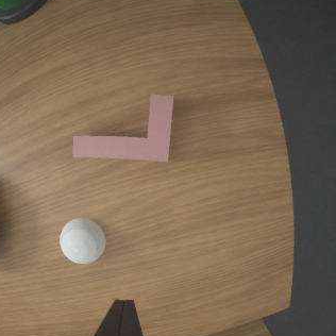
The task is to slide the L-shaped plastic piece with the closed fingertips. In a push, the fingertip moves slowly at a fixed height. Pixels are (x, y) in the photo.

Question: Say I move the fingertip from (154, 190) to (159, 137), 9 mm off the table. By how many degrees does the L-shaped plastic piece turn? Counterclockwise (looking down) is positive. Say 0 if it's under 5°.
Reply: 28

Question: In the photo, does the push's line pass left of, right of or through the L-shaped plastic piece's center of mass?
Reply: Right of it

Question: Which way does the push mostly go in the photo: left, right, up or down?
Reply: up
